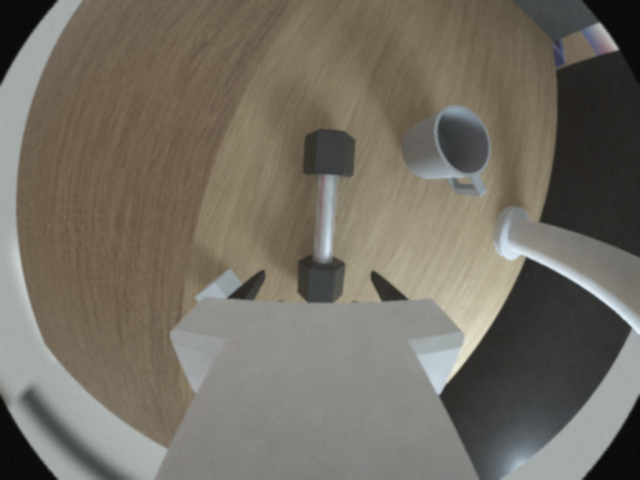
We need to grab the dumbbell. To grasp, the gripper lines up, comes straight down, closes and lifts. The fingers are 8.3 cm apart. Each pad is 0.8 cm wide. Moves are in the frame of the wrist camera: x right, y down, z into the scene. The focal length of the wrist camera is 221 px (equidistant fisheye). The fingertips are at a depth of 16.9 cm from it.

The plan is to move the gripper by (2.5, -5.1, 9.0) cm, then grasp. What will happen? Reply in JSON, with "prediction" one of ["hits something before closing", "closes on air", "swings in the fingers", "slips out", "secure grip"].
{"prediction": "secure grip"}

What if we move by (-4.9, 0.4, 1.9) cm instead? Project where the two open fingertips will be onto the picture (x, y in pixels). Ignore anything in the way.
(220, 273) and (310, 276)

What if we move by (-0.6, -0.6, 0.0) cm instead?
(257, 266) and (363, 267)

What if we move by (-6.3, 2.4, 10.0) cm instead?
(237, 279) and (301, 281)
